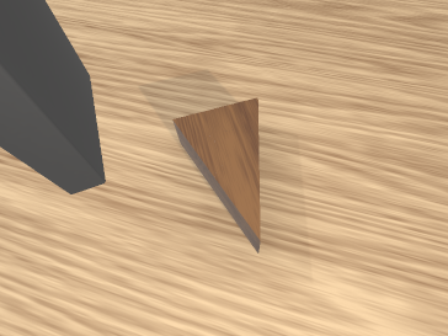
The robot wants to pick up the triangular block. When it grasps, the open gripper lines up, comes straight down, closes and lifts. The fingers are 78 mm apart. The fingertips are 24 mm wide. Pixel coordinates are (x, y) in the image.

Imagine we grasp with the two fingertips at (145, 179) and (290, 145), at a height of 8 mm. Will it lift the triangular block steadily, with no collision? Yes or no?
Yes
